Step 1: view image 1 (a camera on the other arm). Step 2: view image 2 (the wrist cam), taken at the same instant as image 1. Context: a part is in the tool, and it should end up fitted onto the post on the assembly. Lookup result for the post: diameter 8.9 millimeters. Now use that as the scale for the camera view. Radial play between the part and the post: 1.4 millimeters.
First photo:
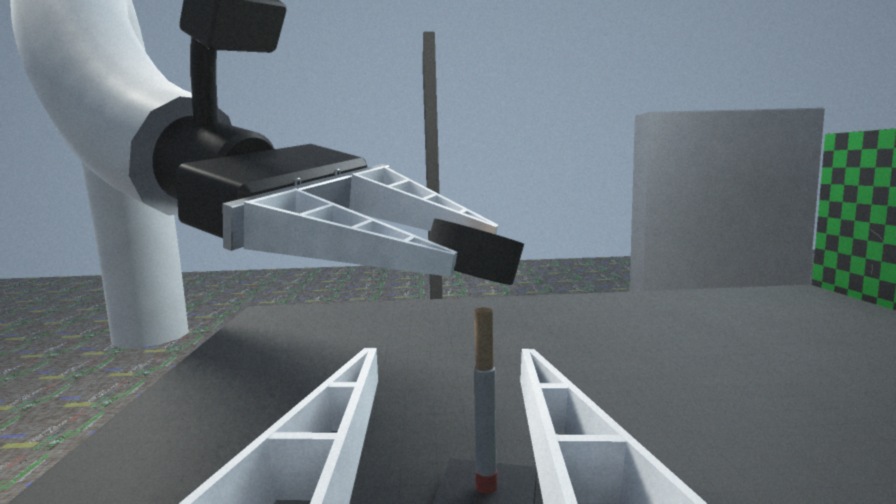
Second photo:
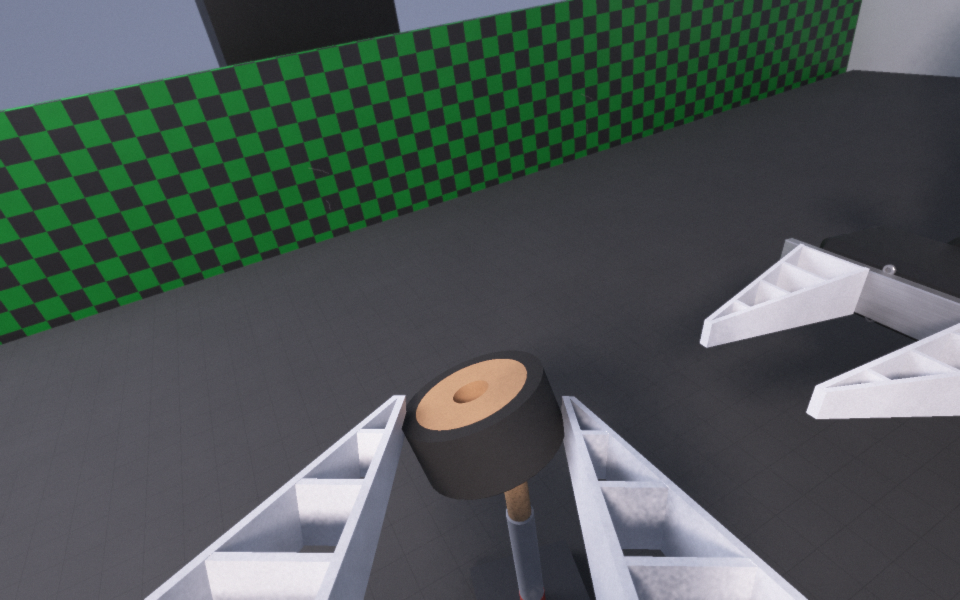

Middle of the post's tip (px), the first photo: (483, 310)
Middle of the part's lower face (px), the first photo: (467, 272)
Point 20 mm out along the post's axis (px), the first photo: (482, 269)
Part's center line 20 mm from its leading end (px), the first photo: (478, 233)
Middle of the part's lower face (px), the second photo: (496, 446)
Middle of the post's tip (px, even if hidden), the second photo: (511, 458)
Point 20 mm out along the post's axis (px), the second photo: (505, 417)
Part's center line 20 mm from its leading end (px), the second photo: (472, 394)
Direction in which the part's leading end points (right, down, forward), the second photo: [0.37, 0.88, 0.30]
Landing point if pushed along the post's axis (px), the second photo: (502, 482)
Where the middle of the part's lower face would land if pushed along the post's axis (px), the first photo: (468, 306)
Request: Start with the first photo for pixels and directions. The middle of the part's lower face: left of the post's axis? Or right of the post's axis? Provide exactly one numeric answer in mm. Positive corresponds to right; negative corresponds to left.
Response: -7.5
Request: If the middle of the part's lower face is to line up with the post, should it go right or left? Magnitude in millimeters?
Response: Right, 7.5 mm
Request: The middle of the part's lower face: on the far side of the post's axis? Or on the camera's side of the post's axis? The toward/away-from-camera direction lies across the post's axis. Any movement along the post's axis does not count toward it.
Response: Far side
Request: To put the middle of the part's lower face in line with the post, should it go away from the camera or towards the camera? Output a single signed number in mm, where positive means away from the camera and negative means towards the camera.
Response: -7.1
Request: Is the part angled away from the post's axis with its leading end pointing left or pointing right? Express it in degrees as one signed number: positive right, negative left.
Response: -17
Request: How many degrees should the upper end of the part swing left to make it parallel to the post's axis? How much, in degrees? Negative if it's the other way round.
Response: 17
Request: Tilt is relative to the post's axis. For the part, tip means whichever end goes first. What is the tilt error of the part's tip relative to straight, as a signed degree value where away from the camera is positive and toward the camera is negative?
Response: -9°
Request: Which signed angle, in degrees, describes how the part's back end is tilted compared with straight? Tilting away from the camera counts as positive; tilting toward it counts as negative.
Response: +9°
